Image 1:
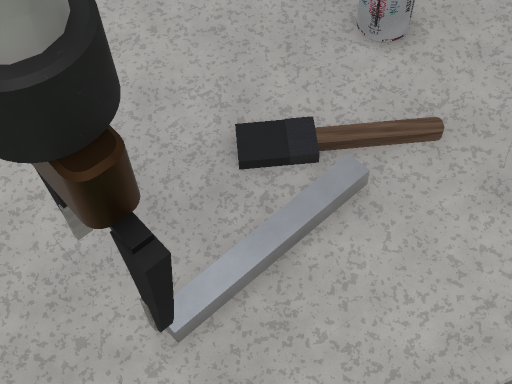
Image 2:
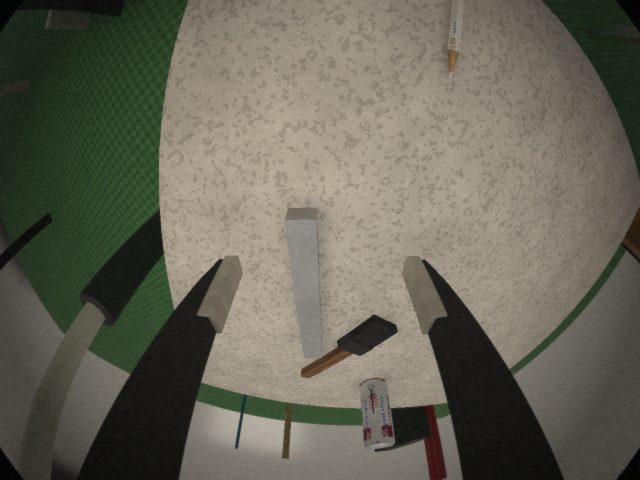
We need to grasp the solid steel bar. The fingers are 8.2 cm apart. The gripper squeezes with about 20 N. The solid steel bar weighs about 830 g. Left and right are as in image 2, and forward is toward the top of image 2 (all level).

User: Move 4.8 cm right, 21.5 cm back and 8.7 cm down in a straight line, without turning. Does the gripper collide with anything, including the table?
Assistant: Yes
